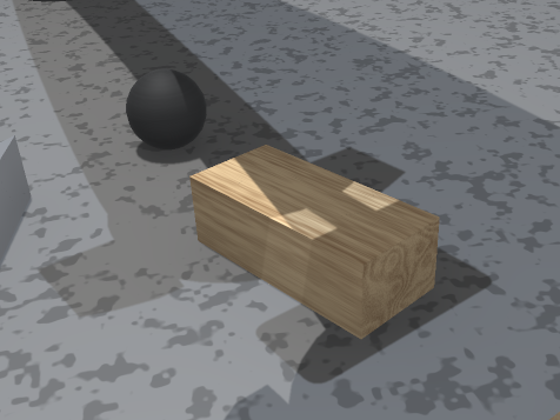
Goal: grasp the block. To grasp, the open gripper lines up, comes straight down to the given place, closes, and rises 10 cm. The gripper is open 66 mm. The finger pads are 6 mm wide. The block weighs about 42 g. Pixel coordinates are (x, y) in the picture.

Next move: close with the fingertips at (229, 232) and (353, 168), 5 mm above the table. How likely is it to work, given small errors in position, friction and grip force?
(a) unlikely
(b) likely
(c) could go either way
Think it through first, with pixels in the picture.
Way in: a finger hits the block at (218, 177).
Answer: a
